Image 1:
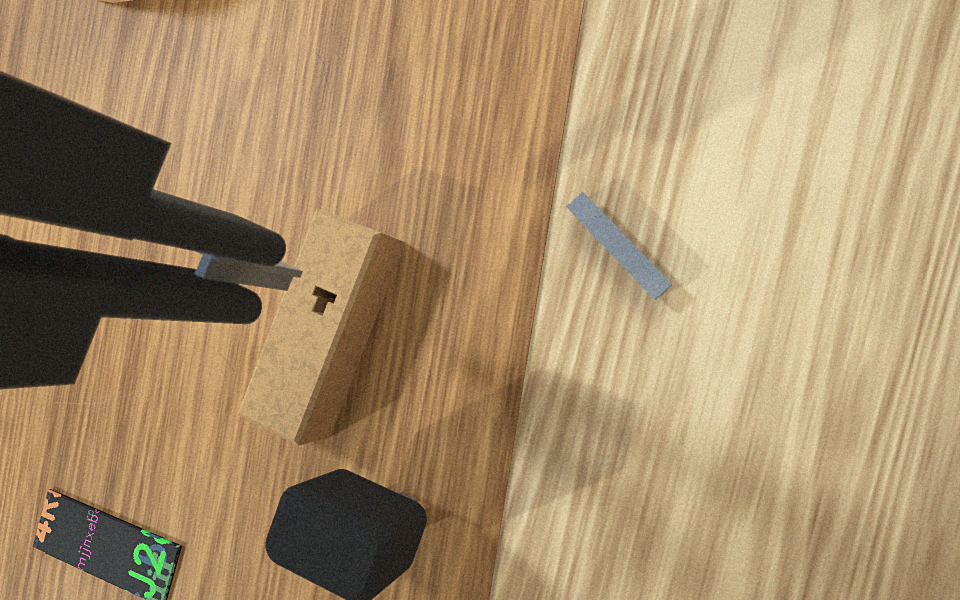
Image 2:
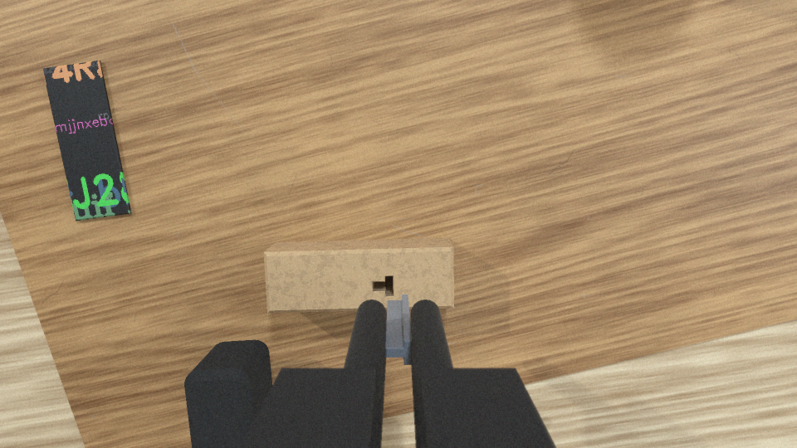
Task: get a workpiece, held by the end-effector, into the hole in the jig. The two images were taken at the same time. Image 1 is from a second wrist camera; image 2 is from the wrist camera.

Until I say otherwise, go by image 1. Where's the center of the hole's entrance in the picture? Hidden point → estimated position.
(321, 302)

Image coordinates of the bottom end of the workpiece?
(288, 277)

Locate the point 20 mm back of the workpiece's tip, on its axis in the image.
(253, 271)

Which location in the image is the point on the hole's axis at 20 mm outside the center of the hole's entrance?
(290, 298)

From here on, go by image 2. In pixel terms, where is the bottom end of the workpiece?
(397, 304)

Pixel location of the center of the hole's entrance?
(382, 286)

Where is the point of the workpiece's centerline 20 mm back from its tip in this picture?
(398, 324)

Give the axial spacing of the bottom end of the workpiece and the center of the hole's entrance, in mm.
25.6

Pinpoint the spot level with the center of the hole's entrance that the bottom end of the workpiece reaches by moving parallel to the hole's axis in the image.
(397, 286)

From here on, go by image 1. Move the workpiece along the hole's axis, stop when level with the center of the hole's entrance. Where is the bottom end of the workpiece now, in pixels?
(328, 285)

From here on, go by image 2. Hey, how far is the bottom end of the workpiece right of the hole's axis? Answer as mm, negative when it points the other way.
6.0

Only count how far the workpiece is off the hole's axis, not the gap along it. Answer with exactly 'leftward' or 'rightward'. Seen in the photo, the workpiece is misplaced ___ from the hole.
rightward

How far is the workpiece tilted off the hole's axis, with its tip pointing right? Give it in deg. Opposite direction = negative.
0

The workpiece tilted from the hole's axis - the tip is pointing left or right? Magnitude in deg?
0°

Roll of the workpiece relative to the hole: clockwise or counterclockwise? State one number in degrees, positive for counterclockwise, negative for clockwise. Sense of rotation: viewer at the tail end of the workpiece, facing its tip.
-2

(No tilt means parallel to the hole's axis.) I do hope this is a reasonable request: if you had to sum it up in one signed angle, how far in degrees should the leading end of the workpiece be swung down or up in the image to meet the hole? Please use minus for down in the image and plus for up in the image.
-2°

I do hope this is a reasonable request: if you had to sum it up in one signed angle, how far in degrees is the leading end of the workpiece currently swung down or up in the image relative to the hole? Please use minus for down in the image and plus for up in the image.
+2°
